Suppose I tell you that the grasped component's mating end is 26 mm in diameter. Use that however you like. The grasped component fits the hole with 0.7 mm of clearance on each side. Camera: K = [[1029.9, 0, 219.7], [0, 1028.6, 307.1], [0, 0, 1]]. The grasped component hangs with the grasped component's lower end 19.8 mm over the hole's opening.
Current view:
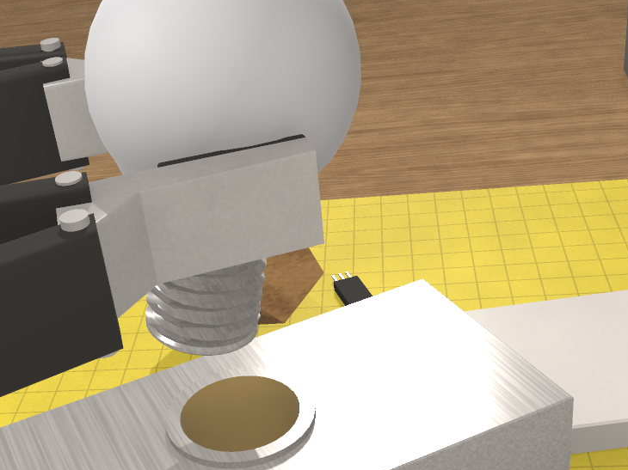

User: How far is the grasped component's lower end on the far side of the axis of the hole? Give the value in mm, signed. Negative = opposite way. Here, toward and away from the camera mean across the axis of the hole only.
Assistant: 7.5
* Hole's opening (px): [239, 411]
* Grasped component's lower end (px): [201, 325]
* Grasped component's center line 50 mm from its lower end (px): [219, 113]
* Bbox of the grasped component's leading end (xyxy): [149, 298, 254, 355]
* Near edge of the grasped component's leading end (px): [206, 355]
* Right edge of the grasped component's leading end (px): [253, 326]
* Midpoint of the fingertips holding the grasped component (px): [276, 129]
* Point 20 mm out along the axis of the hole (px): [228, 339]
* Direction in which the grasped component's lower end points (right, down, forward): [-0.08, 0.85, 0.52]
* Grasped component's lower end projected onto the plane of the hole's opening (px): [214, 396]
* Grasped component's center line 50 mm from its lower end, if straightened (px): [164, 116]
